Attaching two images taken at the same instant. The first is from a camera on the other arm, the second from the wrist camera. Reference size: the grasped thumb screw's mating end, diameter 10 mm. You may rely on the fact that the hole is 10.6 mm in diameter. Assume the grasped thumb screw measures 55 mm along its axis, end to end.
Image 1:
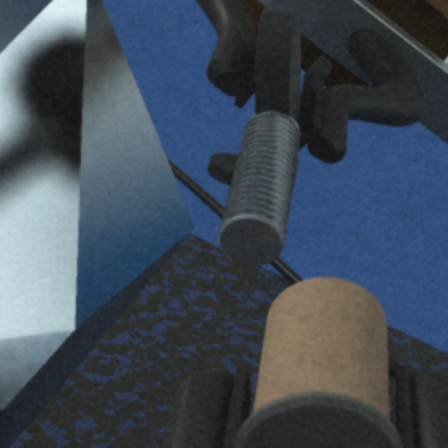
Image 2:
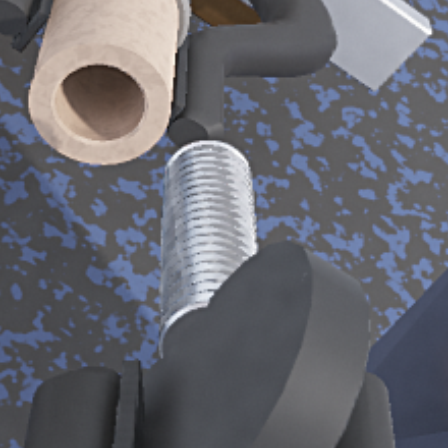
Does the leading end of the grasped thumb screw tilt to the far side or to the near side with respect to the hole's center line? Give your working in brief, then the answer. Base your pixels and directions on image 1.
Leading end at (250, 242)
50 mm back along its center line: (283, 79)
If it were straight, that would be at (279, 99)
The difference has a component of 19.8 px to the near side
At about 4.64 px/mm, that's 19.8 / 4.64 = 4.3 mm
Its rear end leans asin(4.3 / 50) = 5° that way, so its leading end points to the far side
Answer: Far side

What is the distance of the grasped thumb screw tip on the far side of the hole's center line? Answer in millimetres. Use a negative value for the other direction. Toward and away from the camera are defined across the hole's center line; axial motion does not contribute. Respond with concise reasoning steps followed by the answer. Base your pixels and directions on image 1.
Image 1: leading end at (250, 242), hole at (326, 325)
Image 2: leading end at (207, 176), hole at (99, 105)
Let g be the gap along the axis, d the offset away from image 1's camera, and s the offset to the right in image 1
s ≈ -12.3 mm
In image 1 it looks 11.4 mm out along the axis: 0.63 g - 0.77 d - 0.06 s = 11.4
In image 2 it looks 5.9 mm out along the axis: 0.53 g + 0.8 d - 0.28 s = 5.9
Solving: g = 11.4 mm, d = -4.5 mm
Answer: -4.5

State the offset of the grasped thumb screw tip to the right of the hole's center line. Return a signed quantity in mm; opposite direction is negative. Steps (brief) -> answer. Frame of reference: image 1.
Leading end at (250, 242), hole at (326, 325)
Gap along the axis ≈ 11.4 mm
Pushed straight in, it lands at (241, 290)
Its miss has a component of 89.6 px left
Scale that way ≈ 7.26 px/mm
Offset = 89.6 / 7.26 = 12.3 mm
Answer: -12.3

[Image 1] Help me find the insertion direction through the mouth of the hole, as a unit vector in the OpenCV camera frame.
[-0.01, 0.47, -0.89]

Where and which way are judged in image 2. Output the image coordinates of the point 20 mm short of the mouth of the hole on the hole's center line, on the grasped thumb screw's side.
(82, 204)

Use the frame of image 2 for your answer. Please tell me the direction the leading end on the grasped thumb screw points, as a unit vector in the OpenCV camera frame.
[-0.05, -0.40, 0.92]

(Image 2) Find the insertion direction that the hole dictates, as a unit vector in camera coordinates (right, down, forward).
[-0.01, -0.47, 0.88]

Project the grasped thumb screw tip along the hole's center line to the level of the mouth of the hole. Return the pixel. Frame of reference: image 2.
(209, 122)

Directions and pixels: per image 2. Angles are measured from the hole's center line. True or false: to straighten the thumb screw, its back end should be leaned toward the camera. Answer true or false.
false

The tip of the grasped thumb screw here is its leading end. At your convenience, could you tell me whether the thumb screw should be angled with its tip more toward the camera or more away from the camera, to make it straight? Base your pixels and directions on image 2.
Toward
